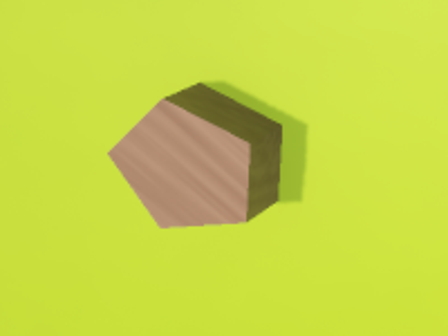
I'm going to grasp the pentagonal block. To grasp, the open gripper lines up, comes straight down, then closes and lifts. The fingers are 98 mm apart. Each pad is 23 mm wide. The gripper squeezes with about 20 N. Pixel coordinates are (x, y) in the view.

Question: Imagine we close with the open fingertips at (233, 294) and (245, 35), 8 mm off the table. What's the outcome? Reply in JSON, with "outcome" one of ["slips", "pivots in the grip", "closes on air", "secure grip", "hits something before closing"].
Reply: {"outcome": "secure grip"}
